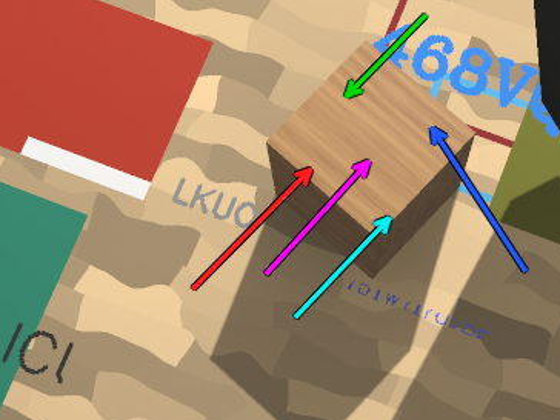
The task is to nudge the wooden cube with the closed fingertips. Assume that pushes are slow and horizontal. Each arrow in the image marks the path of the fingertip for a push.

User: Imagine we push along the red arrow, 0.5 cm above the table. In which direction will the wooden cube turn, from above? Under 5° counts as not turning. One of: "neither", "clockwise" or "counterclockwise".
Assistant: clockwise
